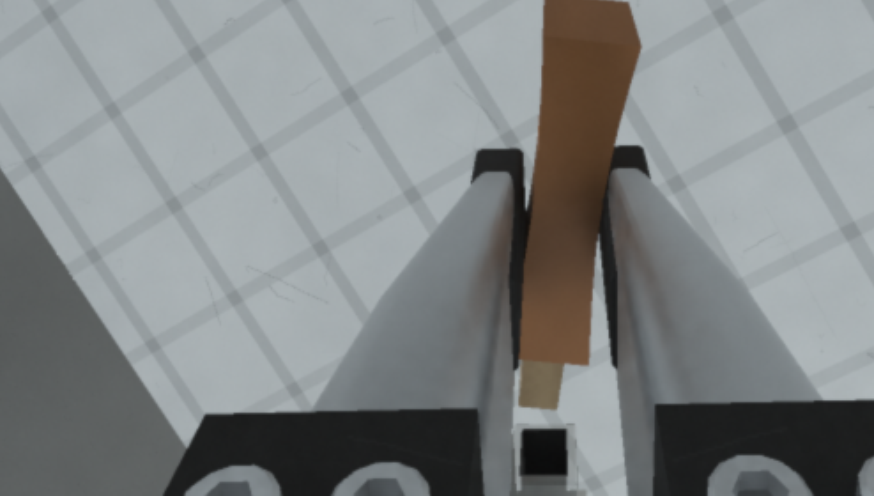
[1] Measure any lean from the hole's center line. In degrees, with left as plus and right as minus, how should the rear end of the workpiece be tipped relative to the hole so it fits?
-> +8°
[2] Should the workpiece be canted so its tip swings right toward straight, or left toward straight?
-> Right
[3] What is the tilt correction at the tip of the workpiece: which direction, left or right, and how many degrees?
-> Right, 8°
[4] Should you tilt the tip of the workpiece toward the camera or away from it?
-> toward
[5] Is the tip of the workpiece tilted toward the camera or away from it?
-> away
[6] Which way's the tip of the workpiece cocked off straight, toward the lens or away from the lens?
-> Away
